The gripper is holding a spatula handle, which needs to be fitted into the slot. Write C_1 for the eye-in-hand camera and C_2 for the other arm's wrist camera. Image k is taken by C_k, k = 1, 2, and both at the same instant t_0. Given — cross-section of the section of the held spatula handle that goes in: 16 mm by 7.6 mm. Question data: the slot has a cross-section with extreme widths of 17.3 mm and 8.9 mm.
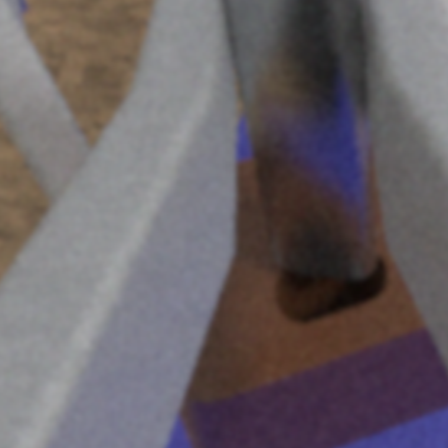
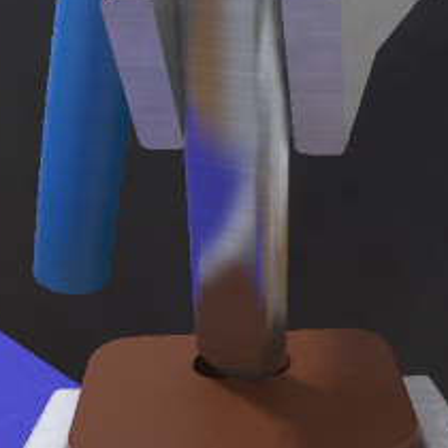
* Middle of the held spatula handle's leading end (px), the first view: [325, 262]
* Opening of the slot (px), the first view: [331, 283]
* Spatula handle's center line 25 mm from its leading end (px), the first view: [314, 173]
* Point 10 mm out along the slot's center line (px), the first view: [329, 253]
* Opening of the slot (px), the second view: [241, 362]
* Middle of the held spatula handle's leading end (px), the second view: [241, 370]
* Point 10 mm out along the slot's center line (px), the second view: [239, 313]
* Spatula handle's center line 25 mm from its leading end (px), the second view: [238, 242]
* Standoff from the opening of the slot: 0.0004 m
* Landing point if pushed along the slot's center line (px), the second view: [241, 372]
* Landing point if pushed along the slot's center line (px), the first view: [325, 263]

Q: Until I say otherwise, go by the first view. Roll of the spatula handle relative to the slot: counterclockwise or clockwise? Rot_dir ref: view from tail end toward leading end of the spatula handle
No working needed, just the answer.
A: Clockwise

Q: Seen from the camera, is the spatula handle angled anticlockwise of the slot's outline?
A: No

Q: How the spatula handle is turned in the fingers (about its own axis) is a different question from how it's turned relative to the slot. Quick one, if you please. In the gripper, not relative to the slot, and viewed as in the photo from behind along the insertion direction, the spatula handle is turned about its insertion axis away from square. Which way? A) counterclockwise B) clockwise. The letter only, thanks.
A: B

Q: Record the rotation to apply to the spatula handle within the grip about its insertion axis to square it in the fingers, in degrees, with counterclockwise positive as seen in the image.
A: +13°

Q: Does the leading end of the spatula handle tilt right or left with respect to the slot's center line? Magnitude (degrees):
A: 2° right

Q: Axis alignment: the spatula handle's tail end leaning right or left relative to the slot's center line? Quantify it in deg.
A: 2° left

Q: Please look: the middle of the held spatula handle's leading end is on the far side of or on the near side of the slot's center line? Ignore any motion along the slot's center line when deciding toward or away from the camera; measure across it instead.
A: Far side

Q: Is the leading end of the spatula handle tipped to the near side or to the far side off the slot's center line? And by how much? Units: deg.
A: 3° to the near side

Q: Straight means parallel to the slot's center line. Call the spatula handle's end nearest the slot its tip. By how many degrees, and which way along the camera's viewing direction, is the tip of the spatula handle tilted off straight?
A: 3° toward the camera
